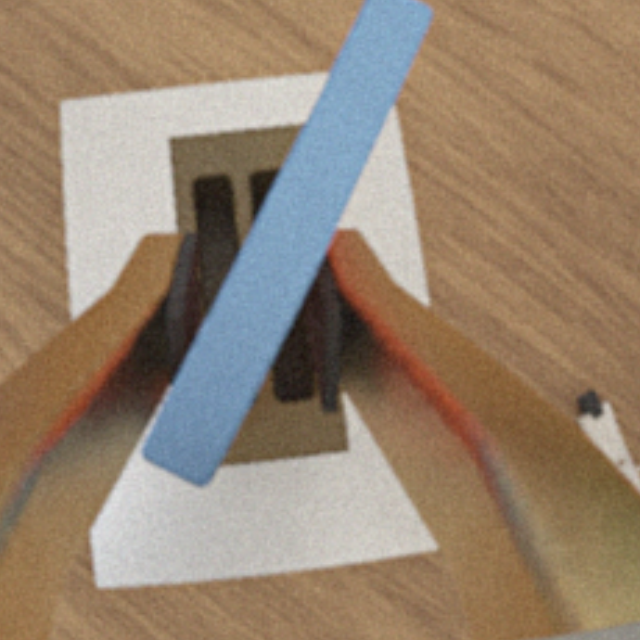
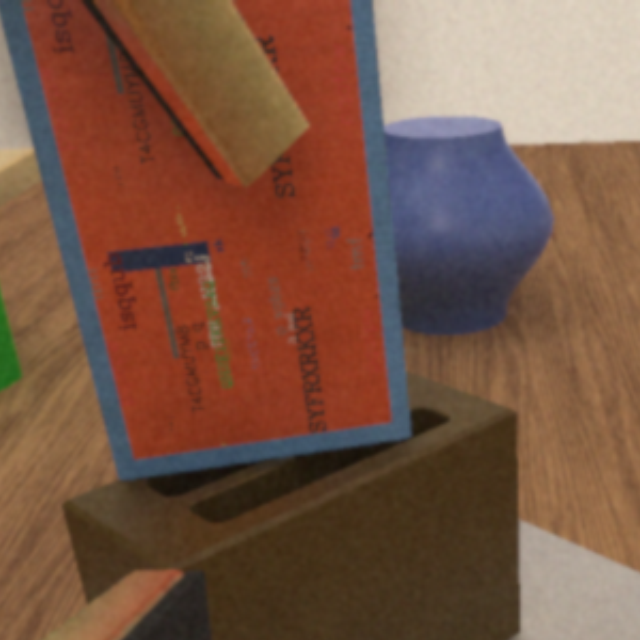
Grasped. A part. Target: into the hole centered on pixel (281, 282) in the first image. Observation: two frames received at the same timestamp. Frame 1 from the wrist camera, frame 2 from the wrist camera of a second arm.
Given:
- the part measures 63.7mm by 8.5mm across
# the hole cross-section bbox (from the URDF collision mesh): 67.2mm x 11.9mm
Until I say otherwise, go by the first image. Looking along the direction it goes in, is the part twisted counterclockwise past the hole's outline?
No.

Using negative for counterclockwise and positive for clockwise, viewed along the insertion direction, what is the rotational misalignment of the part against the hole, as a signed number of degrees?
+33°

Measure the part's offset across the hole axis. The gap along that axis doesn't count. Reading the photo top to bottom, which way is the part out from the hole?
Toward the bottom

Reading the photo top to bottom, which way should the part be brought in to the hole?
Toward the top

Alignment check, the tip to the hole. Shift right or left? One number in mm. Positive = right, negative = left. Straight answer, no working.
8.6

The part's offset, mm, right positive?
-8.6 mm

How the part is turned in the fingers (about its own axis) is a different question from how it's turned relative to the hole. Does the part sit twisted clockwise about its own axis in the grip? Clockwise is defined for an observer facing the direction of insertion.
Yes

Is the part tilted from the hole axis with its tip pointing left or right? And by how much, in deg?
Left, 1°

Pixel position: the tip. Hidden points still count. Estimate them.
[251, 318]

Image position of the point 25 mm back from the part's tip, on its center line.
[256, 309]

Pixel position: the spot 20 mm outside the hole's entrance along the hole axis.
[286, 269]

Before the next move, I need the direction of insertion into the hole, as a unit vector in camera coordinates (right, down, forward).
[0.02, 0.28, 0.96]

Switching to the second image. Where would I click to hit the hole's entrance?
[329, 458]

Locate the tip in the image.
[267, 451]

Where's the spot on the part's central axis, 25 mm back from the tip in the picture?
[250, 347]

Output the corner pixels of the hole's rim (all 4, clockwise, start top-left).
[183, 505], [420, 404], [455, 418], [216, 524]

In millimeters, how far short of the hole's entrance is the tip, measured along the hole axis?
2.1 mm

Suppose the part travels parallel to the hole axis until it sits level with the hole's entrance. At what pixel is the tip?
[269, 460]

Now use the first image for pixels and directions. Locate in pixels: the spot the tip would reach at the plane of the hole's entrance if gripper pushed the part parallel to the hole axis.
[251, 318]
